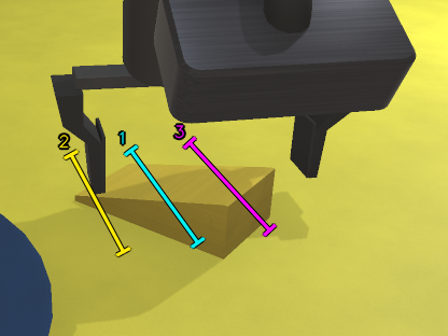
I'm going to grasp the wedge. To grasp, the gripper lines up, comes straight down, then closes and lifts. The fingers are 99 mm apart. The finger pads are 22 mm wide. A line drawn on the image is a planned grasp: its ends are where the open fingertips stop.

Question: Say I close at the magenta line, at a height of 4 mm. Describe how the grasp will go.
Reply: It slips out as the fingers close.
